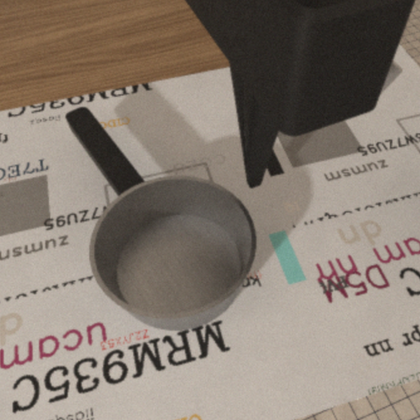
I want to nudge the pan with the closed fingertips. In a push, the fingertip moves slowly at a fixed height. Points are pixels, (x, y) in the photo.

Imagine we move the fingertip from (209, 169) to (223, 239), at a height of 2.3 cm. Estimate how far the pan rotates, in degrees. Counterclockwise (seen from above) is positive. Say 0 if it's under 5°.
-34
